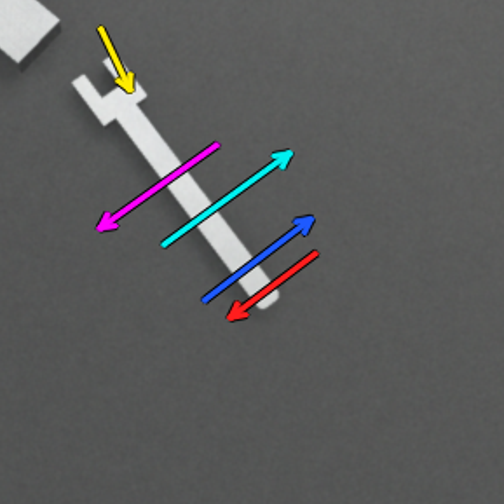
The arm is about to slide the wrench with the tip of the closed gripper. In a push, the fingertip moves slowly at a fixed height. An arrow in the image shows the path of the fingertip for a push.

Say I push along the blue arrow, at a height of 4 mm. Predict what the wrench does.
It slides, and turns counterclockwise by about 30° (seen from above).
